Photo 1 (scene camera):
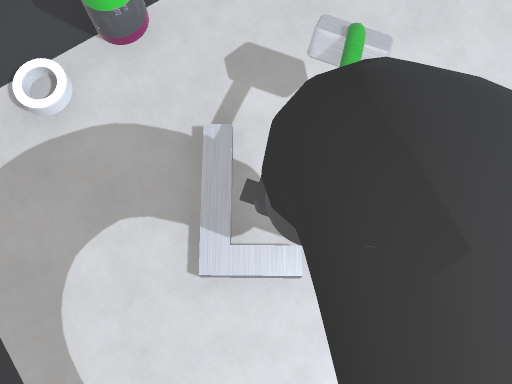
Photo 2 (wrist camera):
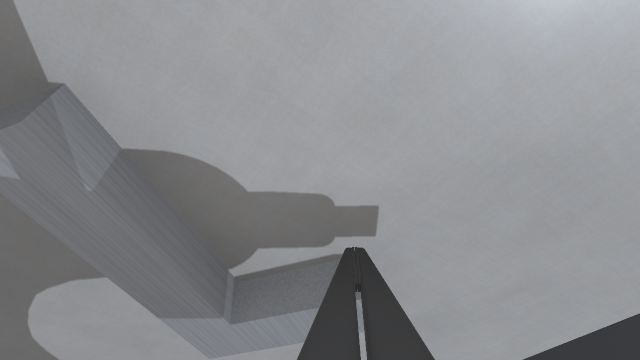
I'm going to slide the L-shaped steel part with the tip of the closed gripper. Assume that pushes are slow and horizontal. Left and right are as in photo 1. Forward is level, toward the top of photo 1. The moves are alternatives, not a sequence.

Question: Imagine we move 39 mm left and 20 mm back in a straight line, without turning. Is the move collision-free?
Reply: No.

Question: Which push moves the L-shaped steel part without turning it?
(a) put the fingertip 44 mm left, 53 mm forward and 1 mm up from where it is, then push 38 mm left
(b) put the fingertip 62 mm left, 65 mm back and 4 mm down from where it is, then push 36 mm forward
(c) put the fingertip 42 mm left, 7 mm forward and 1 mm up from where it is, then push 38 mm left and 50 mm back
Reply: (b)

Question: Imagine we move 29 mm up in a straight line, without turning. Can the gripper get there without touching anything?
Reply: Yes

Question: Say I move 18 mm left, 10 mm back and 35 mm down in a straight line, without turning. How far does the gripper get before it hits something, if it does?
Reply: About 15 mm

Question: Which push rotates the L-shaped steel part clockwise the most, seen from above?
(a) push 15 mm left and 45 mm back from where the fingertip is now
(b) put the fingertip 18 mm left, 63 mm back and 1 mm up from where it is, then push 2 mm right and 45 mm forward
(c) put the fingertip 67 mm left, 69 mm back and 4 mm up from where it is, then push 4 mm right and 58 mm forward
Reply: (a)

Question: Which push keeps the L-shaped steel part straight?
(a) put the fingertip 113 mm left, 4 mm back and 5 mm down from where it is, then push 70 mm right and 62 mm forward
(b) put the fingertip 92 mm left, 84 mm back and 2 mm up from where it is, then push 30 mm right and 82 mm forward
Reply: (b)
